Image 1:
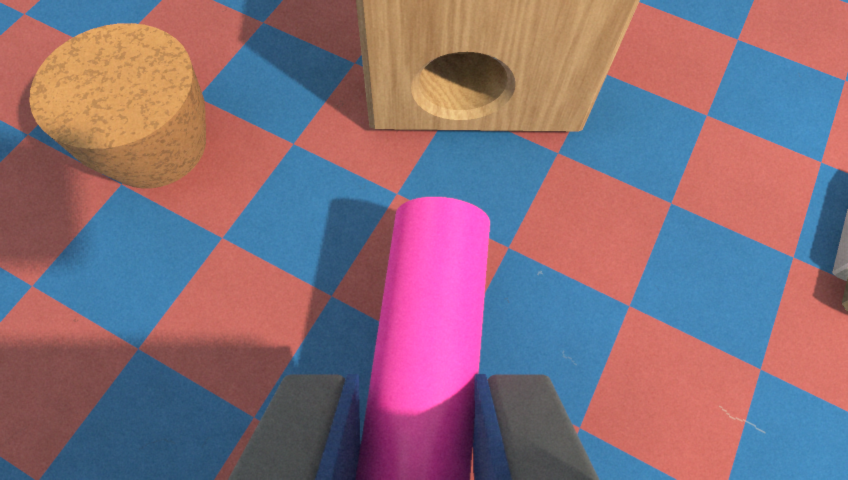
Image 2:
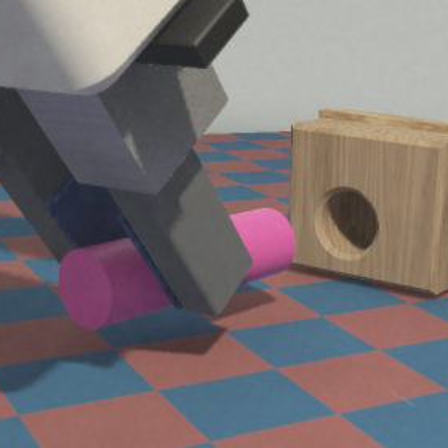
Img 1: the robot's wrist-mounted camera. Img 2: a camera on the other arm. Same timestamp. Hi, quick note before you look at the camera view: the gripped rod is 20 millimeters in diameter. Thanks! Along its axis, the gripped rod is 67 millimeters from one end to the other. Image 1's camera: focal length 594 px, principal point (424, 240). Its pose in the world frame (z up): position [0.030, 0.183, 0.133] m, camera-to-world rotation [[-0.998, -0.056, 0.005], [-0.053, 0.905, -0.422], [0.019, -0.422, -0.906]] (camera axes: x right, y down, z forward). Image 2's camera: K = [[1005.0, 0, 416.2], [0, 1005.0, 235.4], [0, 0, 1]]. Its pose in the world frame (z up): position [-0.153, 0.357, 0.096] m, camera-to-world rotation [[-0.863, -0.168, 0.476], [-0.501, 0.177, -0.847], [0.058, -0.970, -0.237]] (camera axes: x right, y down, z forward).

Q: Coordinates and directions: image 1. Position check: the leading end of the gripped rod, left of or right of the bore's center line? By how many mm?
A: Left, 5.3 mm
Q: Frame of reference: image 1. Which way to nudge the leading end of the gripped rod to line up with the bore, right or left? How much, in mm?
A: Right, 5.3 mm
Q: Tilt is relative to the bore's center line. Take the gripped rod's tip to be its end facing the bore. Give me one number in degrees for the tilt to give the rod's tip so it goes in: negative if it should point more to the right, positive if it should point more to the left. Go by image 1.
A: +7°
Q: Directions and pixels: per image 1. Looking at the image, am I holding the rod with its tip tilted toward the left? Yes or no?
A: No
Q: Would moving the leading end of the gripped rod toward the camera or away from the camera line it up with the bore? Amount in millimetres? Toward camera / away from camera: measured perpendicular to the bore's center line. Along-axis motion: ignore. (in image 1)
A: Away, 0.6 mm
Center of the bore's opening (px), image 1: (463, 88)
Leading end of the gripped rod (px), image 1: (442, 220)
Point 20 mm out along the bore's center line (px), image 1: (465, 160)
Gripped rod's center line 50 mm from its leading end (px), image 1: (413, 472)
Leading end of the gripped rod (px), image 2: (269, 241)
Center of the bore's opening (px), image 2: (345, 223)
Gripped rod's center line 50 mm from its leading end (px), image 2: (138, 275)
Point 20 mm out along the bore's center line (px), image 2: (312, 235)
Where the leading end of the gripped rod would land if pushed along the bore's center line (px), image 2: (332, 220)
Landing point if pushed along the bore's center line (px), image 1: (440, 87)
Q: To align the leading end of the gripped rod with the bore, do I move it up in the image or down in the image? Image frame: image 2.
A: Down
